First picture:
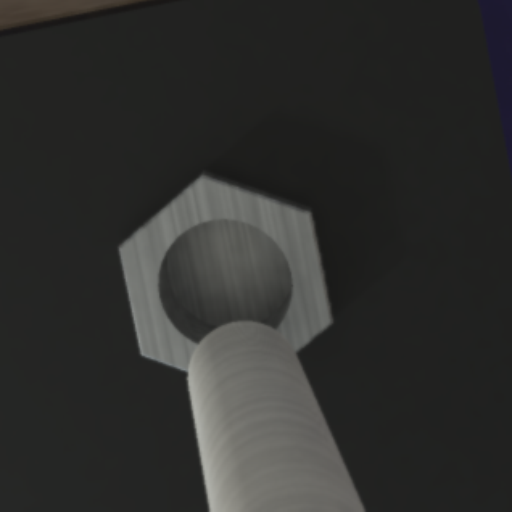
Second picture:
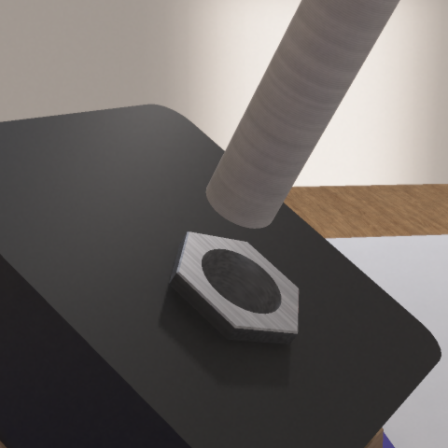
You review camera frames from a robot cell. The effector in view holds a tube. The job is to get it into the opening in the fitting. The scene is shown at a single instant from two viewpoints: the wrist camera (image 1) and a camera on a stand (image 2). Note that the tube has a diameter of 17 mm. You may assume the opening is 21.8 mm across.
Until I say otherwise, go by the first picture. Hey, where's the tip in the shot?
(244, 376)
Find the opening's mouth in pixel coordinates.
(225, 285)
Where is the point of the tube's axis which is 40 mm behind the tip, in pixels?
(274, 475)
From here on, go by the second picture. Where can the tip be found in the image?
(240, 202)
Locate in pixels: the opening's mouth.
(242, 280)
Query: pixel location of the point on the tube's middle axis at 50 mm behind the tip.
(340, 18)
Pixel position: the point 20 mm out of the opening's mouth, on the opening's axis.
(285, 217)
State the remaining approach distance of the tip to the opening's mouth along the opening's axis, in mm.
16 mm
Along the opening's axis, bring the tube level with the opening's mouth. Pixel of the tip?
(206, 253)
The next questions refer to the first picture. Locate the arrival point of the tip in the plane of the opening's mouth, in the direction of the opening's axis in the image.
(249, 344)
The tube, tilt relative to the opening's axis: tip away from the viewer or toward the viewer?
away
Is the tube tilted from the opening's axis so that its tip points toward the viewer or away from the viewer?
away
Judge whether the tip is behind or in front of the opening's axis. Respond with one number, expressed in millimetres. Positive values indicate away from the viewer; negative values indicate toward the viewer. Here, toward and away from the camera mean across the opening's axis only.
9
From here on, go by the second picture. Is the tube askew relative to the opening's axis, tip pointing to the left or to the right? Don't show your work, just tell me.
right
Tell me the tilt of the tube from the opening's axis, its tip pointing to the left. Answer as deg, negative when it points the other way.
-3.7
